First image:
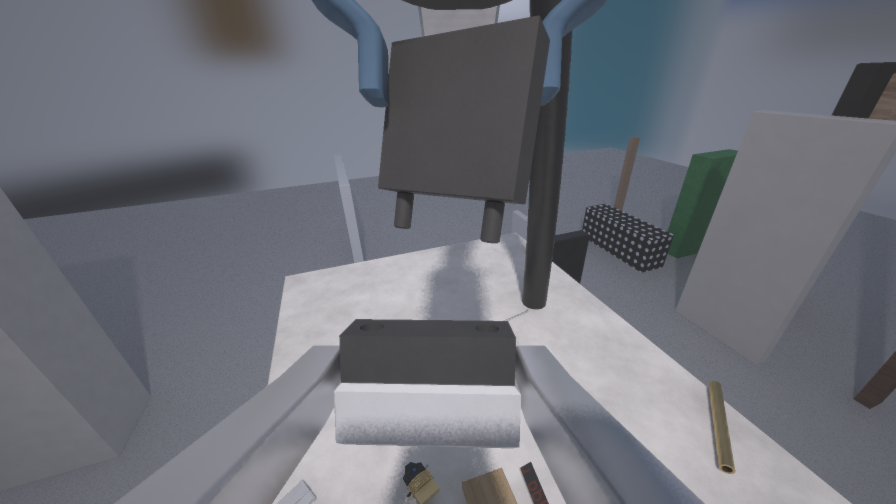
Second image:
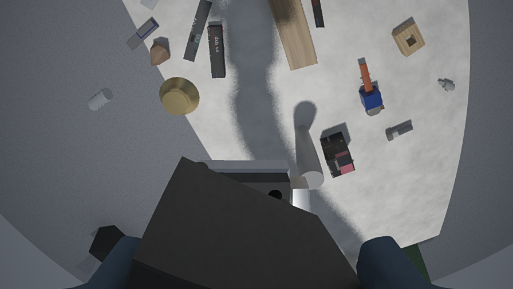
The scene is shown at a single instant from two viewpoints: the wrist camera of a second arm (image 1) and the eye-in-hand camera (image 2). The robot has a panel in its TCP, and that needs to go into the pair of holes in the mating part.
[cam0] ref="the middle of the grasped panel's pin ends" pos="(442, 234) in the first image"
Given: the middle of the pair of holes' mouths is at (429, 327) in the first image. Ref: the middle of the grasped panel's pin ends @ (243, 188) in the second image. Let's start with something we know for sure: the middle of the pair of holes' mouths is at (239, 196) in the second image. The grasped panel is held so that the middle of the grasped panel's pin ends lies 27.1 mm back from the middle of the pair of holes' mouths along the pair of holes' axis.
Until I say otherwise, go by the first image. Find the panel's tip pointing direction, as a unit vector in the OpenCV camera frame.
[-0.12, 0.99, 0.12]
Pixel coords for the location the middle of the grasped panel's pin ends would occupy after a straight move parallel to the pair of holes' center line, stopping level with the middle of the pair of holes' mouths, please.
(442, 312)
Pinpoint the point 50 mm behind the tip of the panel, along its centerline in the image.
(461, 81)
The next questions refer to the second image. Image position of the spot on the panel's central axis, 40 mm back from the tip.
(255, 255)
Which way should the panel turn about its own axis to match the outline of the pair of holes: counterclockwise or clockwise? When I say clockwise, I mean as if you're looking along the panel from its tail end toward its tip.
Counterclockwise
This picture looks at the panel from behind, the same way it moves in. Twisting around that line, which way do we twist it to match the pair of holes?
Counterclockwise.
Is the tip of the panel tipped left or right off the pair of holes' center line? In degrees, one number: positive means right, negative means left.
-6.8
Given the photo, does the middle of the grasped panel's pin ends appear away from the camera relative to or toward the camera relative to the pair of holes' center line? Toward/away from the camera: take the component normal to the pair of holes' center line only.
Toward
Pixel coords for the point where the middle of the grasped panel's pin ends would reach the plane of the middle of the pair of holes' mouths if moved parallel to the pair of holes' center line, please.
(245, 165)
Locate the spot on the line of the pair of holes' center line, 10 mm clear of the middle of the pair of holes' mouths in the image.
(238, 205)
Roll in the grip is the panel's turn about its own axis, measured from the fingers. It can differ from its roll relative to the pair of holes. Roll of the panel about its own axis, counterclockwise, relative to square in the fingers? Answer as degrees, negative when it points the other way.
-27.9
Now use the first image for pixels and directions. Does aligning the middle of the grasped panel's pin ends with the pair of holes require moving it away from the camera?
No
